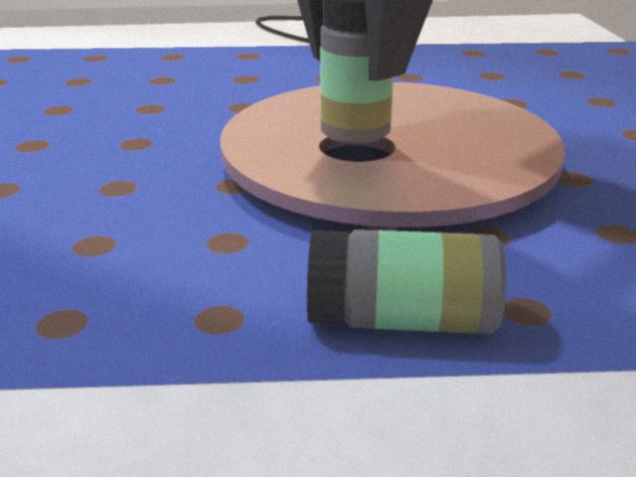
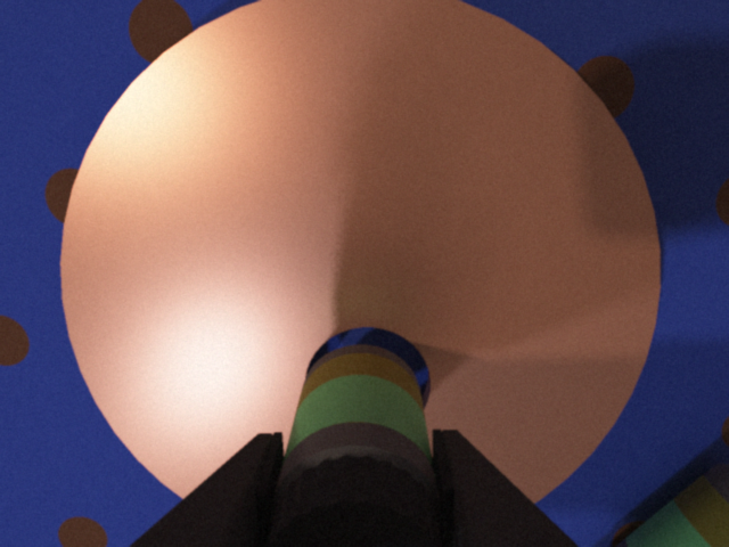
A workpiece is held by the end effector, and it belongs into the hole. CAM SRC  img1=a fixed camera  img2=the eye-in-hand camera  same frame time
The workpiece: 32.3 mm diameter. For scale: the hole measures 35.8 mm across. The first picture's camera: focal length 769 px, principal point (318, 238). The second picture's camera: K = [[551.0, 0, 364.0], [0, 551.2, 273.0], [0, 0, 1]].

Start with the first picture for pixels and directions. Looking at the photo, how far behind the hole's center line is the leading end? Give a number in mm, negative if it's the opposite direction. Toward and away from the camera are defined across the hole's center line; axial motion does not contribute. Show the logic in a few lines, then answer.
The first picture: leading end at (355, 132), hole at (357, 146)
The second picture: leading end at (361, 396), hole at (367, 385)
Let g be the gap along the axis, d the offset away from the first picture's camera, and s the offset to the right in the first picture
s ≈ -1.0 mm
In the first picture it looks 6.4 mm out along the axis: 0.92 g + 0.38 d = 6.4
In the second picture it looks -1.7 mm across the axis (right is positive): -0.78 d + 0.63 s = -1.7
Solving: g = 6.4 mm, d = 1.4 mm
=> 1.4
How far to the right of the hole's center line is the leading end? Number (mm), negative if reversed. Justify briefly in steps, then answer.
Leading end at (355, 132), hole at (357, 146)
Gap along the axis ≈ 6.3 mm
Pushed straight in, it lands at (355, 145)
Its miss has a component of 2.1 px to the left
Scale that way ≈ 2.16 px/mm
Offset = 2.1 / 2.16 = 1.0 mm
=> -1.0
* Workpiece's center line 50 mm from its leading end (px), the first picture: (358, 22)
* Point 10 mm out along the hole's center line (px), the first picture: (357, 126)
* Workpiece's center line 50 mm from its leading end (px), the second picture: (356, 528)
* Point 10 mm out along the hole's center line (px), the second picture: (367, 403)
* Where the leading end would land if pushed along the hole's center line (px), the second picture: (361, 385)
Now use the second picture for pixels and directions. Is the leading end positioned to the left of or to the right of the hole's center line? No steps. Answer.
Left
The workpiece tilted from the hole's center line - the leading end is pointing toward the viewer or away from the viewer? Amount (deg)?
0°
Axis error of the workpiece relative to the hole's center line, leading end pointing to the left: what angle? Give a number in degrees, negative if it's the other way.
0
